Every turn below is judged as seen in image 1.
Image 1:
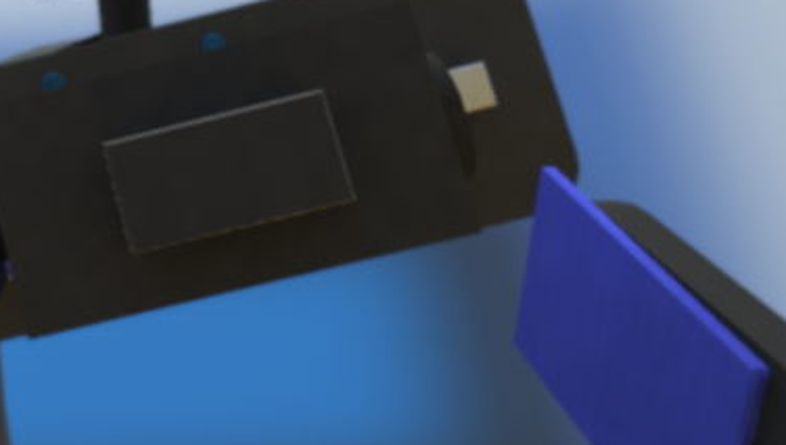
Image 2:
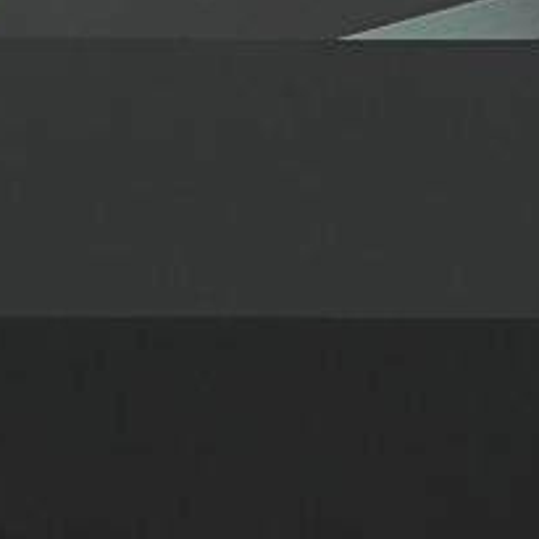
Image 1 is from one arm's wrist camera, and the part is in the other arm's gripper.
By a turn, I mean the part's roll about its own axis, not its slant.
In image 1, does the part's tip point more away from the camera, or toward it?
toward

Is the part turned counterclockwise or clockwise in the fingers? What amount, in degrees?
0°
